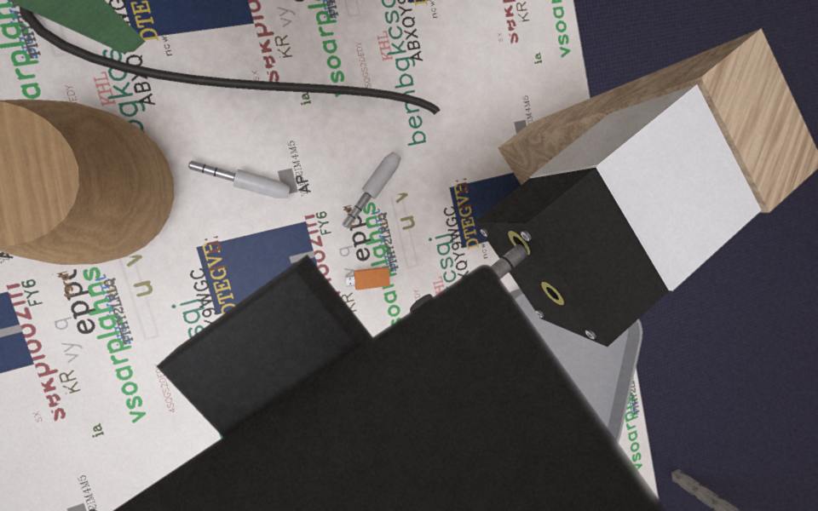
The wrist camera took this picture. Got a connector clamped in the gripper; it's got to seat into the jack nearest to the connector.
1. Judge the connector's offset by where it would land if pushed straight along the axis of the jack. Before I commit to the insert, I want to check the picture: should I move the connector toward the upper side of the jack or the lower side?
Move it toward the upper side in the picture.
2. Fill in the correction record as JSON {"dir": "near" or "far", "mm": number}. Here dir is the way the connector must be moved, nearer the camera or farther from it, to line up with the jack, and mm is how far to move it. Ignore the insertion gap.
{"dir": "far", "mm": 3}
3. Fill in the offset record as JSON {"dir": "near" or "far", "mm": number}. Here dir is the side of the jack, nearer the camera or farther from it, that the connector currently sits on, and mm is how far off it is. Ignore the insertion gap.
{"dir": "near", "mm": 3}
